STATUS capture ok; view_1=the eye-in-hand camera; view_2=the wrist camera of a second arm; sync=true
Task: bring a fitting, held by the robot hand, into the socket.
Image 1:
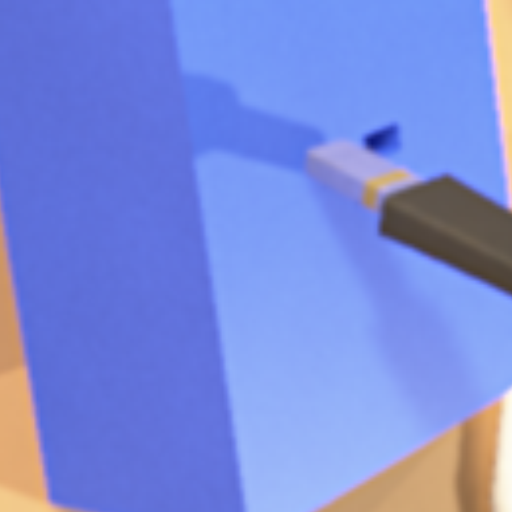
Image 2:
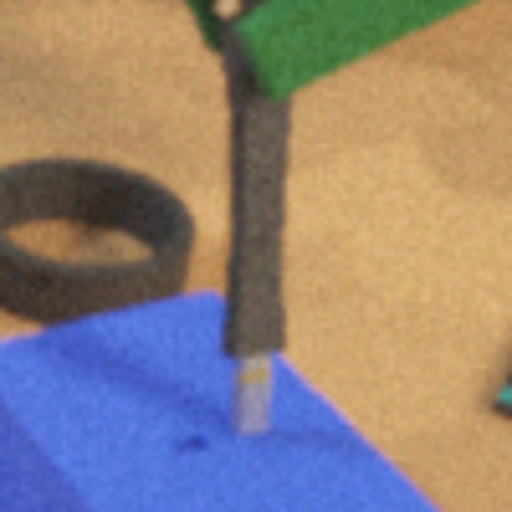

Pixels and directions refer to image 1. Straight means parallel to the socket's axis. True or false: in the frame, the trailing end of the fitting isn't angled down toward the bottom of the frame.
False
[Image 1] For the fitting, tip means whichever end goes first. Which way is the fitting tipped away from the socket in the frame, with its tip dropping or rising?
rising
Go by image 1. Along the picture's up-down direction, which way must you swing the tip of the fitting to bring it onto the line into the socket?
Downward
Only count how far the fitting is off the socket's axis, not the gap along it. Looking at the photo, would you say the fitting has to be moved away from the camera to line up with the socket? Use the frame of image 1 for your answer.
Yes
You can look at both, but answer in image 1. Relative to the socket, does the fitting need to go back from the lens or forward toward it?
Back from the lens, 8.2 mm.
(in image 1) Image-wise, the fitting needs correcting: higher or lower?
Higher
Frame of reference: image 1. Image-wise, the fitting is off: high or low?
Low
